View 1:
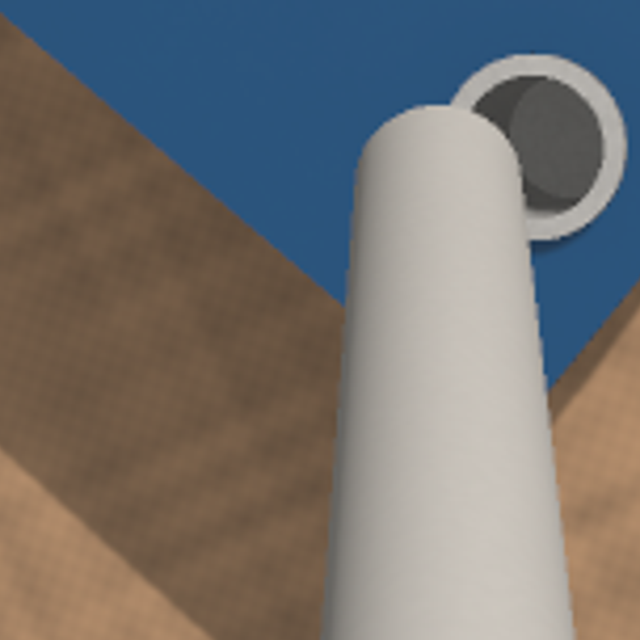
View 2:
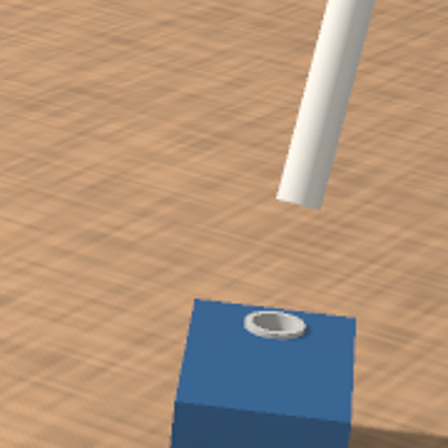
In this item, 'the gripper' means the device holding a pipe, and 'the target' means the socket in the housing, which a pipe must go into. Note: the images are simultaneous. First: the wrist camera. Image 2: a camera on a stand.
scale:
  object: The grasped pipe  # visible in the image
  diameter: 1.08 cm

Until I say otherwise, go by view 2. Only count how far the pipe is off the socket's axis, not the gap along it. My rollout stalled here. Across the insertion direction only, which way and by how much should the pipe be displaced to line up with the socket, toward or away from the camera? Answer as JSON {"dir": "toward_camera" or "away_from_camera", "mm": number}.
{"dir": "away_from_camera", "mm": 0.9}
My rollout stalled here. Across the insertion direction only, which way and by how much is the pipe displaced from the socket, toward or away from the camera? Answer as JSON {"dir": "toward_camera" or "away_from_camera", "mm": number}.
{"dir": "toward_camera", "mm": 0.9}
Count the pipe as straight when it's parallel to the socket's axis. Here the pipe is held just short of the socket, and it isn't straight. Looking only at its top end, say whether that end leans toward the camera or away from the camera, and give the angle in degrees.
Away from the camera, 19°
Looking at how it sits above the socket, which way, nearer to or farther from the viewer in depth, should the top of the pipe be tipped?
Toward the viewer
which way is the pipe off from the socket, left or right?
right
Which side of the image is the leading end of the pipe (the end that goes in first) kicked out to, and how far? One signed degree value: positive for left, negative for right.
8°
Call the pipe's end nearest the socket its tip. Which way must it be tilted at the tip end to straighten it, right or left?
right
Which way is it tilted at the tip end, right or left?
left
